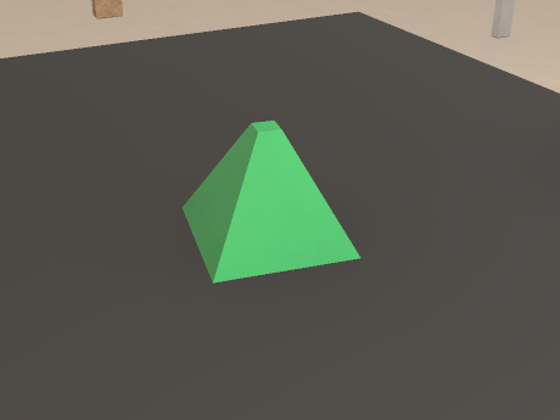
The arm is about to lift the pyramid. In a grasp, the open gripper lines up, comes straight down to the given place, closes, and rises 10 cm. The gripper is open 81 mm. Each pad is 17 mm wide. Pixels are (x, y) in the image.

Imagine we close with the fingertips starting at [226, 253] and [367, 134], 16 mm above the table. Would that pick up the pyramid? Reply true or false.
false
